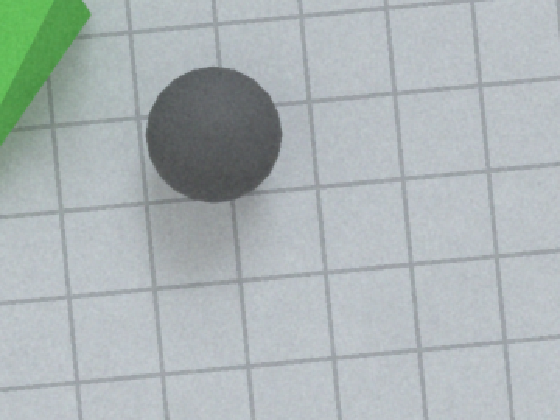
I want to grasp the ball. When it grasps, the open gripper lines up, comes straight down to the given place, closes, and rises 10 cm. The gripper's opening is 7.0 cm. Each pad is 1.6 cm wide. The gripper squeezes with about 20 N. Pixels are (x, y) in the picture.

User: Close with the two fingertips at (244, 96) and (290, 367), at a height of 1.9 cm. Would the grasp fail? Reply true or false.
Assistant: true
